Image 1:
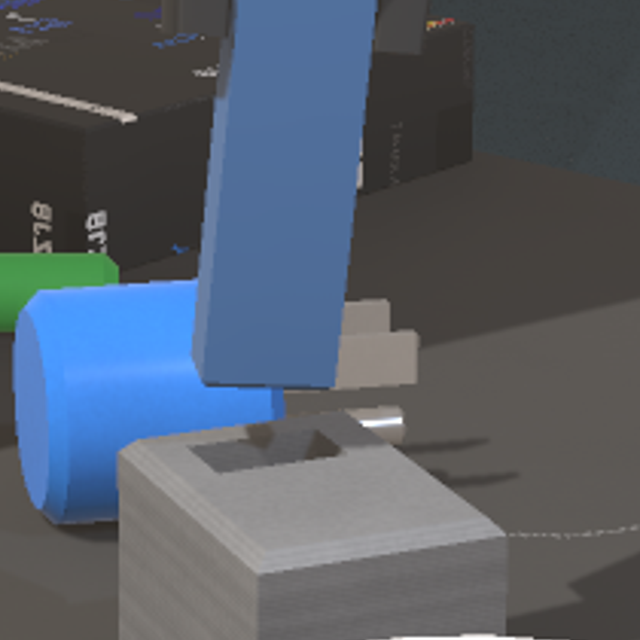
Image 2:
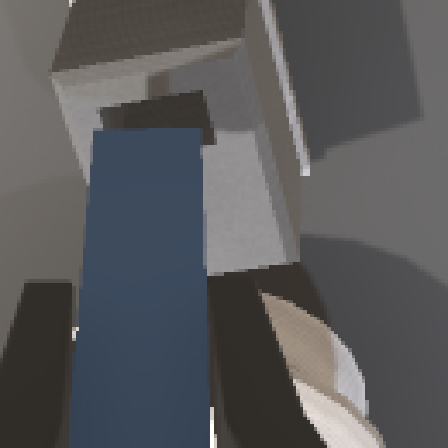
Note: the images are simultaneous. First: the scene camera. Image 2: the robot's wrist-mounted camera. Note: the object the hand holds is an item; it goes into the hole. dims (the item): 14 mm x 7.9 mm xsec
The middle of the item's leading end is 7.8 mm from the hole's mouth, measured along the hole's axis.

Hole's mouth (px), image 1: (267, 450)
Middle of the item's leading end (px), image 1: (261, 377)
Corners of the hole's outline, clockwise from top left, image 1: (186, 446), (315, 428), (349, 454), (218, 473)
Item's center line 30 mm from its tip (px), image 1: (289, 102)
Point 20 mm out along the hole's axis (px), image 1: (268, 267)
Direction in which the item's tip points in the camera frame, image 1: [-0.10, 0.95, 0.29]
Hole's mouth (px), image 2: (157, 126)
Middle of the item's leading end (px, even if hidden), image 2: (148, 150)
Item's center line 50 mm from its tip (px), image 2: (141, 427)
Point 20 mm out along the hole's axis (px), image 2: (142, 210)
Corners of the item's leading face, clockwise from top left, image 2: (99, 130), (195, 129), (196, 170), (101, 170)
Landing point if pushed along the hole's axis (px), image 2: (153, 119)
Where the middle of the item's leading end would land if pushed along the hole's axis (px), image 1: (261, 447)
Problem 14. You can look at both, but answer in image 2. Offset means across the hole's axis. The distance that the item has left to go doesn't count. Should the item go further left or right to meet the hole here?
right
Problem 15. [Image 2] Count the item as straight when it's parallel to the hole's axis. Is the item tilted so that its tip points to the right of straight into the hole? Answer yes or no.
no
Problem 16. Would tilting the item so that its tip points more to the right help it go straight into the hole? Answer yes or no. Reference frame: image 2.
yes
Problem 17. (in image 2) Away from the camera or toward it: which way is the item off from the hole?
toward
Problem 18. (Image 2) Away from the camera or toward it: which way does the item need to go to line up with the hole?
away
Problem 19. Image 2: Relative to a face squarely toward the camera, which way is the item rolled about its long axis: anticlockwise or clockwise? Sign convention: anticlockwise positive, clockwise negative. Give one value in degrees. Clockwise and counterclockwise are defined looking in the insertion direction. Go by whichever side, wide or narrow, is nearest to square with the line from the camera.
+2
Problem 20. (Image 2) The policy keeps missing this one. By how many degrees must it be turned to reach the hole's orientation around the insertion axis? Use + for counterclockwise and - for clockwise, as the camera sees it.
14°
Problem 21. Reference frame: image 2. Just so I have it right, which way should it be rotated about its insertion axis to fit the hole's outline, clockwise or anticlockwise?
Anticlockwise
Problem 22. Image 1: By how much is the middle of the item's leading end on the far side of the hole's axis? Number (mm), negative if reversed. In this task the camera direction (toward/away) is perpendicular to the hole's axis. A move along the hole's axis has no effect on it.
+0.9
